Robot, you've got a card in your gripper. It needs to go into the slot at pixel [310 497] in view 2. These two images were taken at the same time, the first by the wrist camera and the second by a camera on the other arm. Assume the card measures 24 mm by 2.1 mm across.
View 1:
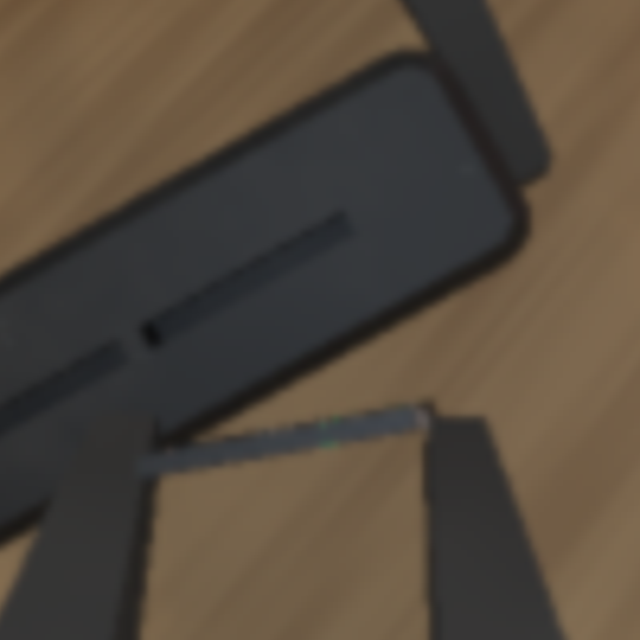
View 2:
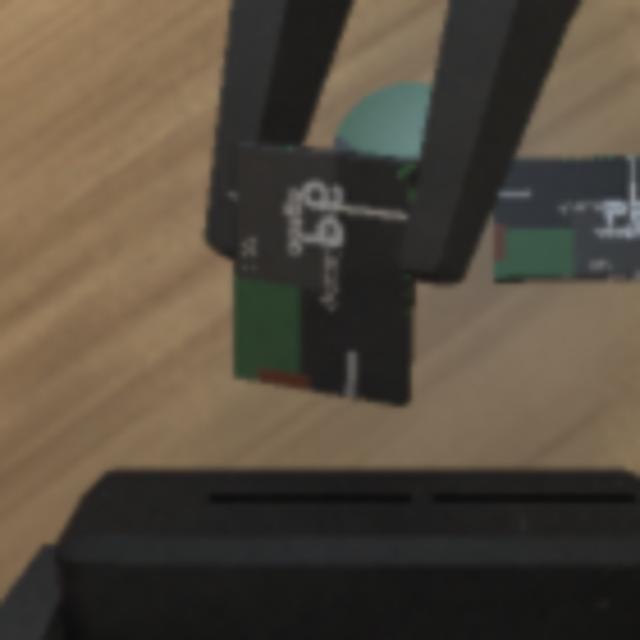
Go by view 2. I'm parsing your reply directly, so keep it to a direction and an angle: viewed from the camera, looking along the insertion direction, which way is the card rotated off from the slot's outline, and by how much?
clockwise 19°
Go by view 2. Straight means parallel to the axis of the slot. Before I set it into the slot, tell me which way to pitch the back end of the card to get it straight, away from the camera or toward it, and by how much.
Away from the camera by 5°
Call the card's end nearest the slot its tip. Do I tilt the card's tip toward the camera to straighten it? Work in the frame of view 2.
Yes.
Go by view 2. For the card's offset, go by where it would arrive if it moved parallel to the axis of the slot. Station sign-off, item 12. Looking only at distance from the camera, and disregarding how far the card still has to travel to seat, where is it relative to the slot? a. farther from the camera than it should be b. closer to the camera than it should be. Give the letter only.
a
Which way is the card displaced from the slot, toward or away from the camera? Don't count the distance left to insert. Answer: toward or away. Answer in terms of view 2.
away
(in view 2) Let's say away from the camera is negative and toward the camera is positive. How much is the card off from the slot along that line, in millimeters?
-16.7 mm
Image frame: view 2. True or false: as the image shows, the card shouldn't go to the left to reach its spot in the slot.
False
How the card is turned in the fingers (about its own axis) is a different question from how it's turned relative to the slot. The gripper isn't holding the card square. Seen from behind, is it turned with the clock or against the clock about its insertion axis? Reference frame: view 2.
It's turned against the clock.
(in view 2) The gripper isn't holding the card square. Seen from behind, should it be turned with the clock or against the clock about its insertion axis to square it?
It should be turned with the clock.
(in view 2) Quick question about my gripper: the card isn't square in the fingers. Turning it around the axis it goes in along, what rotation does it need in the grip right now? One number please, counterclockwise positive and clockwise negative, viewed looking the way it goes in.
-11°
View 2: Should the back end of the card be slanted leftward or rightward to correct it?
It should be slanted leftward.
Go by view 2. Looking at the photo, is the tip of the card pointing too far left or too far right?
It's pointing too far left.
